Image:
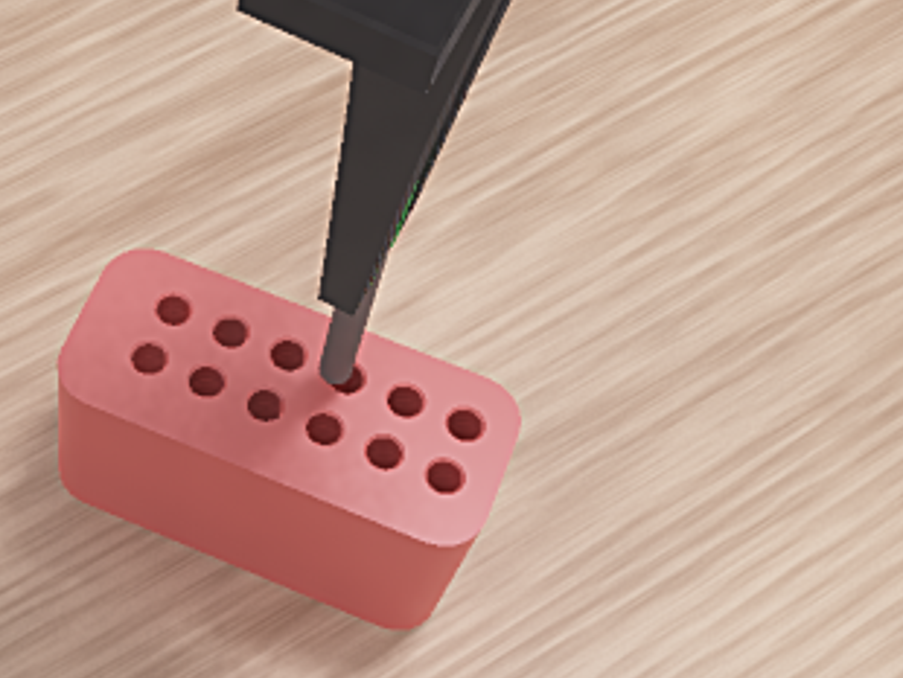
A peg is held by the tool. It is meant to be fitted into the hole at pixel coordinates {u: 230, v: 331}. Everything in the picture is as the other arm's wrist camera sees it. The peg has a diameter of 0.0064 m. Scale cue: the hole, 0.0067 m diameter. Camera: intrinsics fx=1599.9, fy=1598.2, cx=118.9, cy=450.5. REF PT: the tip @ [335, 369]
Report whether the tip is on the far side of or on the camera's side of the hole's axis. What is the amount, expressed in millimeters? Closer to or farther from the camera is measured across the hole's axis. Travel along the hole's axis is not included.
5.5 mm to the camera's side

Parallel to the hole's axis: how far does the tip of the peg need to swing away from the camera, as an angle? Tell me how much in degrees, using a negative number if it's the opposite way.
-3

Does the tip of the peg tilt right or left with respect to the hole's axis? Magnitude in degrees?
1° right

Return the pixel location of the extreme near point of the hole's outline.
[226, 345]

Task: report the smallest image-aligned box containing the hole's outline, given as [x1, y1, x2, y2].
[213, 316, 247, 346]

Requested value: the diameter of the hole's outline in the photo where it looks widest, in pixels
35

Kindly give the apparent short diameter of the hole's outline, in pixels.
30

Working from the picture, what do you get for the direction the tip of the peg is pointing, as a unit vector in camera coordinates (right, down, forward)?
[0.00, 0.40, 0.92]

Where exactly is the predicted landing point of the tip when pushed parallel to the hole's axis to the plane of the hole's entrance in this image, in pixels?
[331, 380]
